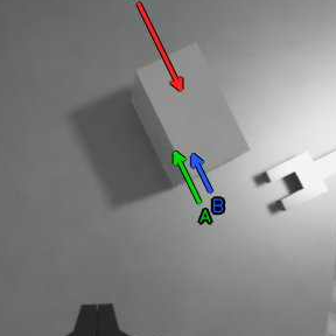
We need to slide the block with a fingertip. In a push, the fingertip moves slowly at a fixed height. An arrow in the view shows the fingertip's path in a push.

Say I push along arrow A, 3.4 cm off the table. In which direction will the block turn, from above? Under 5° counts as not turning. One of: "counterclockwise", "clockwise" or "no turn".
clockwise

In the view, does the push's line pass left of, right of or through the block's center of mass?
Left of it

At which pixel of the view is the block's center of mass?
[184, 122]

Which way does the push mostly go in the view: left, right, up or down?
up

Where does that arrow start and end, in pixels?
From [199, 202] to [175, 153]
